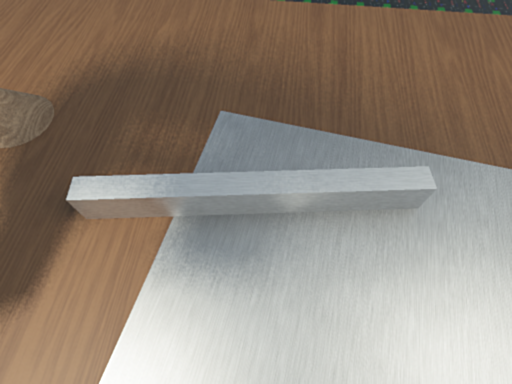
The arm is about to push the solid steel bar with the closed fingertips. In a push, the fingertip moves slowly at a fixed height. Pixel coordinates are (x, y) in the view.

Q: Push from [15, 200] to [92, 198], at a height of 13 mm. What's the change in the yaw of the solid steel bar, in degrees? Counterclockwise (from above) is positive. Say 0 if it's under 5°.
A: 0
